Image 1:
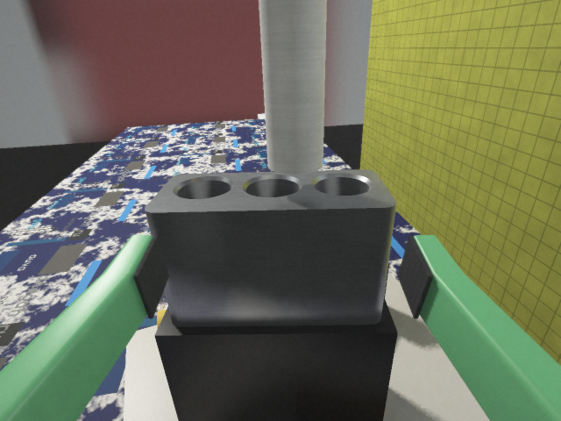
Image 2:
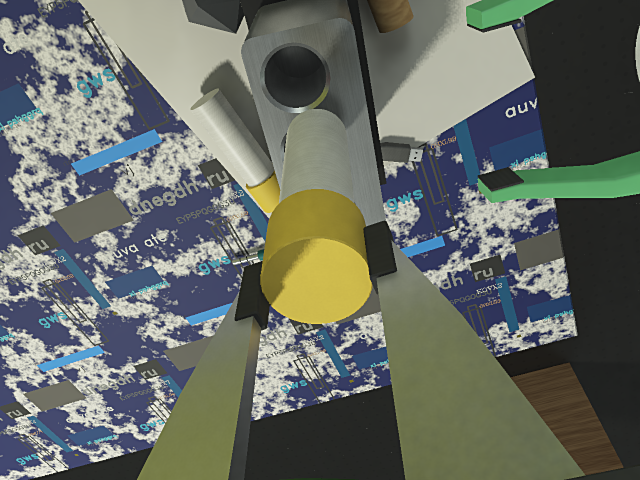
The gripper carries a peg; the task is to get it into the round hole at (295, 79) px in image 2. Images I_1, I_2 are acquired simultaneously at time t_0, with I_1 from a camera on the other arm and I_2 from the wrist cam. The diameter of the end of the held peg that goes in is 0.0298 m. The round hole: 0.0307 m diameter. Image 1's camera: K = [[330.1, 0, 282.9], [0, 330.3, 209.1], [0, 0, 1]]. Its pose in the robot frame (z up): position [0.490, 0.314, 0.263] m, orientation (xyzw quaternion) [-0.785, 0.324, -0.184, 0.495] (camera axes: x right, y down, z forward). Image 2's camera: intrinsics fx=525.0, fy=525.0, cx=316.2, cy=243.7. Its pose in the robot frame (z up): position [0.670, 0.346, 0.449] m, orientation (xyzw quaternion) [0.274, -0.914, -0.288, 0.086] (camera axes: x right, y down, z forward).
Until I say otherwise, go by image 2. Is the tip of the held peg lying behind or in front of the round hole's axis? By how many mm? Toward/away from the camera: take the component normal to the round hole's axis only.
24.2 mm behind

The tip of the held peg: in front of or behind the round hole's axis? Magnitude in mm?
24.2 mm behind

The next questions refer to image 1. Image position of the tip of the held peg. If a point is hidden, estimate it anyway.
[295, 164]

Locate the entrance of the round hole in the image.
[342, 183]

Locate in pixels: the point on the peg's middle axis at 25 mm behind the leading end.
[294, 117]

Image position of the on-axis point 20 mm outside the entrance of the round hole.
[343, 149]

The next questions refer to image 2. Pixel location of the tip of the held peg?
[316, 137]

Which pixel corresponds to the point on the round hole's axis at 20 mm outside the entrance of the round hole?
[293, 92]

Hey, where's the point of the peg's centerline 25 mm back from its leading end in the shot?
[316, 160]

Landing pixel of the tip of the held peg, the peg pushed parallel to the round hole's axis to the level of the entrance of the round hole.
[316, 127]

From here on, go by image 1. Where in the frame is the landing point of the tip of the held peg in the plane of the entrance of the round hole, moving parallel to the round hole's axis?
[295, 188]
